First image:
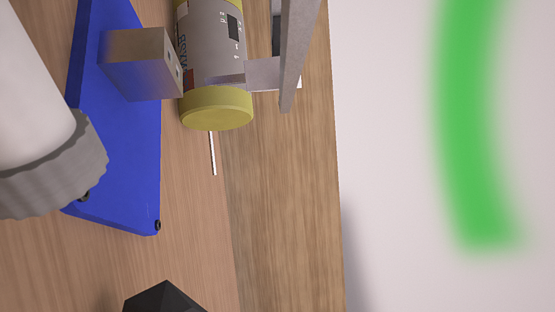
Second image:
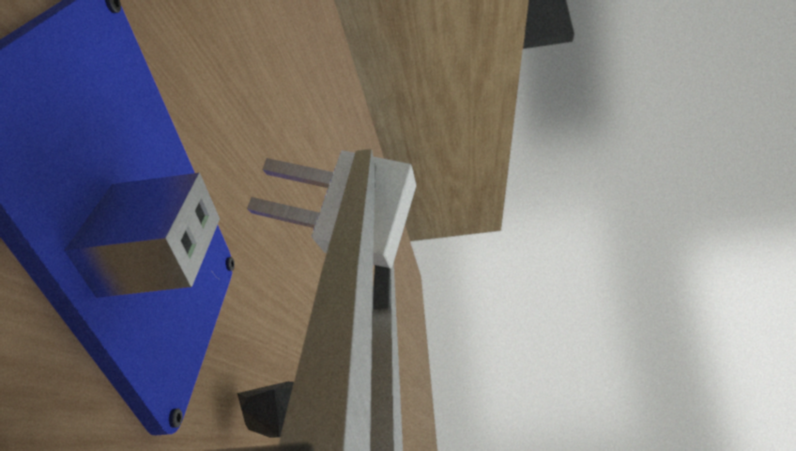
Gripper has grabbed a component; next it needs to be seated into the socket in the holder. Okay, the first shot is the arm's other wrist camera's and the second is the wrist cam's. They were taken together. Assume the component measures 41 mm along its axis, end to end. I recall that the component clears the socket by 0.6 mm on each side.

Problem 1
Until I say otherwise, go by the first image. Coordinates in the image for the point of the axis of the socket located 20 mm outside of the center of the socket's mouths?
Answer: (220, 60)

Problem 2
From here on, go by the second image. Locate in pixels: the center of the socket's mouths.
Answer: (195, 227)

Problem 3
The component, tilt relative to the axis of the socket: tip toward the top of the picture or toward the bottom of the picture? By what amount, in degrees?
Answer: Up, 19°

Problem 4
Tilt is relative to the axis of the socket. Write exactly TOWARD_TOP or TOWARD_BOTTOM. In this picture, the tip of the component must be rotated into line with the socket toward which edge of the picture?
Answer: TOWARD_BOTTOM

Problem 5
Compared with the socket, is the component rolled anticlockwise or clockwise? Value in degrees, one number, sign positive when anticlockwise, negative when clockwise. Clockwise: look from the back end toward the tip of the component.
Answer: 32

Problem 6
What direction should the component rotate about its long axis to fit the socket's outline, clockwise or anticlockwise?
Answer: Clockwise

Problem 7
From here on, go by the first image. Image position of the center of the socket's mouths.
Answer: (174, 64)

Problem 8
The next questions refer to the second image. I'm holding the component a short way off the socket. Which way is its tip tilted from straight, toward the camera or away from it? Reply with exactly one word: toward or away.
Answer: away

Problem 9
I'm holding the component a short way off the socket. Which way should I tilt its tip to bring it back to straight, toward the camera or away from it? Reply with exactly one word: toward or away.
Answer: toward

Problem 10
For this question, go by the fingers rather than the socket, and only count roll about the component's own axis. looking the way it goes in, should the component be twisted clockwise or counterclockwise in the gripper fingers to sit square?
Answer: clockwise

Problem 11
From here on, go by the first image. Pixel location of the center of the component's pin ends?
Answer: (212, 82)

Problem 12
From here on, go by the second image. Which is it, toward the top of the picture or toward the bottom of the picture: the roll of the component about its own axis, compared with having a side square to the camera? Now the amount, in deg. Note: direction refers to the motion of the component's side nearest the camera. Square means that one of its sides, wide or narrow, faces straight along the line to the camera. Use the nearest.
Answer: Up, 19°

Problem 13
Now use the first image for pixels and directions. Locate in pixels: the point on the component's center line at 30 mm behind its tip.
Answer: (271, 75)

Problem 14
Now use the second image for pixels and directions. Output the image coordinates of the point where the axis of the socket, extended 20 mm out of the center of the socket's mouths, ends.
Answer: (271, 218)

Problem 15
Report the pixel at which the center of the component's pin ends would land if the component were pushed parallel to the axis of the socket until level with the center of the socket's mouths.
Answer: (211, 191)

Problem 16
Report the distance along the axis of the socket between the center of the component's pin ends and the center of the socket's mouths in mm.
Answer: 14 mm

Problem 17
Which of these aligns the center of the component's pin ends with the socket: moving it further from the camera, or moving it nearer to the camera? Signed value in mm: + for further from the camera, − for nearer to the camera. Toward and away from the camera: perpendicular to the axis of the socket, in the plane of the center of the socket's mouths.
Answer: -13

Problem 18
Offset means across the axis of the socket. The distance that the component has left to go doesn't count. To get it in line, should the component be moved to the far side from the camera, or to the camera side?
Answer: To the camera side, 13 mm.

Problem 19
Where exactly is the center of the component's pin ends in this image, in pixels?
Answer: (259, 185)

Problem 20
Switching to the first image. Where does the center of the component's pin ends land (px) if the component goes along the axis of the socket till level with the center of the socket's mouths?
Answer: (183, 84)

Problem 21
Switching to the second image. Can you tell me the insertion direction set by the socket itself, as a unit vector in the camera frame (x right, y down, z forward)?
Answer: [-0.99, 0.12, 0.09]

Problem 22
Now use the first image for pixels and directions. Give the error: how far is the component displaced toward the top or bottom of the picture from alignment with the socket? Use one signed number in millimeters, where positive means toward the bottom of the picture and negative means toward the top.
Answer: +9 mm

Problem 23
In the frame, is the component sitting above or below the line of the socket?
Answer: Below
